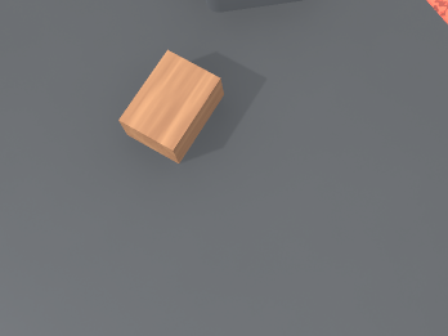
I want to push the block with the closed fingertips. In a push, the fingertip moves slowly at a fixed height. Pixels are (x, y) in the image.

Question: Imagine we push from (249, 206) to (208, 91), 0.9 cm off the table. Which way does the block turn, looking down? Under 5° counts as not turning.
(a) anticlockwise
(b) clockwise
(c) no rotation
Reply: a
